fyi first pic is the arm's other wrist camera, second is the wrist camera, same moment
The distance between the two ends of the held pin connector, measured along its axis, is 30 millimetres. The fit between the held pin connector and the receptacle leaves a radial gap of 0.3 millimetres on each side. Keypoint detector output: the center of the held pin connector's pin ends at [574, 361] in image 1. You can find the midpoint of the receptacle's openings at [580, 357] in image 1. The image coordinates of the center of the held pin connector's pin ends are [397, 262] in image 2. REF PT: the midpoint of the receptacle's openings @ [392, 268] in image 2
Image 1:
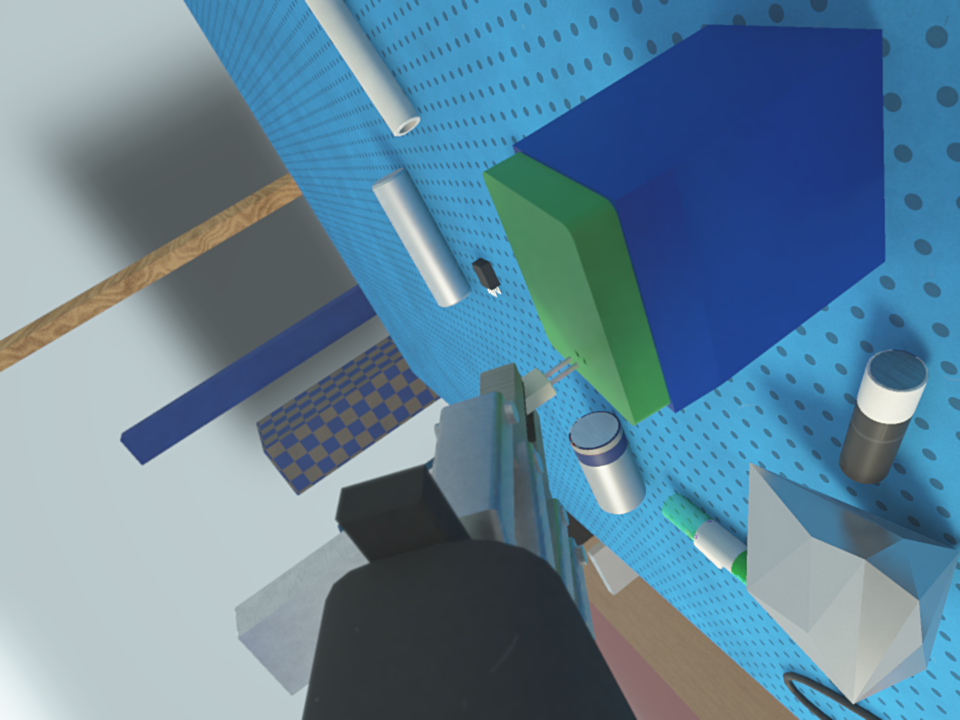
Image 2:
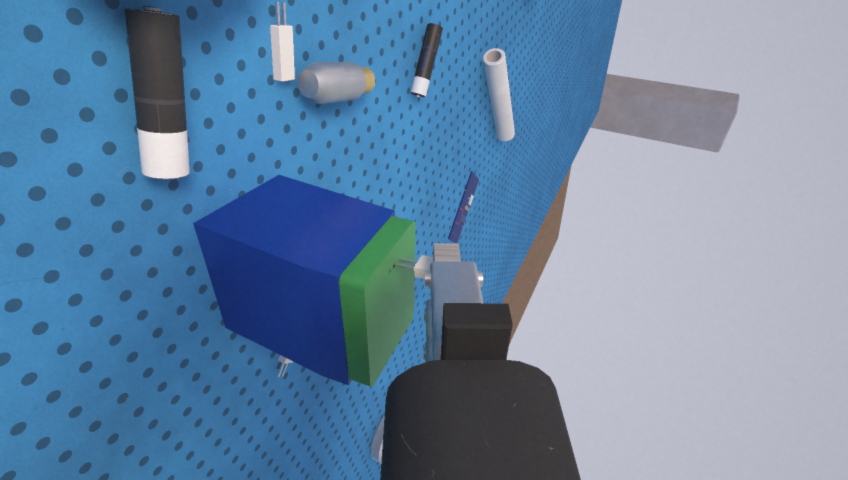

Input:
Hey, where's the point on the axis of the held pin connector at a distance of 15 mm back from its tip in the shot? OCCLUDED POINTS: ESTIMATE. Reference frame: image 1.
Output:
[526, 394]
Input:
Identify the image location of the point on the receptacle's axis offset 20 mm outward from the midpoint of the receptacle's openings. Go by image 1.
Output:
[512, 398]
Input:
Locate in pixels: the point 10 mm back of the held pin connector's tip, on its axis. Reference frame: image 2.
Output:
[421, 266]
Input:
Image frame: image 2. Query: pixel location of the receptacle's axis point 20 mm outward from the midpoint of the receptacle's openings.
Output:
[440, 282]
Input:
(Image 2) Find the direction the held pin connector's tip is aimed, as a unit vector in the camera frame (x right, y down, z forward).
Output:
[-0.93, -0.15, 0.34]
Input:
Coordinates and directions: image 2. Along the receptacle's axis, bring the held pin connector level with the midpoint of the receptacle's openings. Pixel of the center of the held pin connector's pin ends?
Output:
[394, 261]
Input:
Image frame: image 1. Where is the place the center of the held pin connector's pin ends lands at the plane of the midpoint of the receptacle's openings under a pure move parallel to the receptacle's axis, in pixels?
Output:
[578, 358]
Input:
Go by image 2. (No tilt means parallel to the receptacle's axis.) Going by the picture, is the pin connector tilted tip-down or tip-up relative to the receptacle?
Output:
tip-down
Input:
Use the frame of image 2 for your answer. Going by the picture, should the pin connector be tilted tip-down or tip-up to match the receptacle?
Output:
tip-up
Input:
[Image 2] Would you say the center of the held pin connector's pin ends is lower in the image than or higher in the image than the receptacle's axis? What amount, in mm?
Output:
higher, 3.0 mm
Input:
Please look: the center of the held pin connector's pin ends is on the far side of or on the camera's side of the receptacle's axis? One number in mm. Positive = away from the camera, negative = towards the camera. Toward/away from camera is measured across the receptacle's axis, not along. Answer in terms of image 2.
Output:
0.5
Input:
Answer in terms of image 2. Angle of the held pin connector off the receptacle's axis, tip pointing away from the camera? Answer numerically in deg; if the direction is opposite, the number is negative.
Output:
3
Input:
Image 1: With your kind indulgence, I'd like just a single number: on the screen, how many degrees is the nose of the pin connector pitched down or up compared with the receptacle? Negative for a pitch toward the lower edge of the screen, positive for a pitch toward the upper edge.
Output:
+4°
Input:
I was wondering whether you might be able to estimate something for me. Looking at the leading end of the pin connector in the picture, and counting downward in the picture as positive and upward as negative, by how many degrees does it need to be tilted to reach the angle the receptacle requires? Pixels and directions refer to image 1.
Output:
+4°
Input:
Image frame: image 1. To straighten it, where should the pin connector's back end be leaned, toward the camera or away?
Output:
It should be leaned toward the camera.
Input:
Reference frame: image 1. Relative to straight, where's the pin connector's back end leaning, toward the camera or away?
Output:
It's leaning away from the camera.
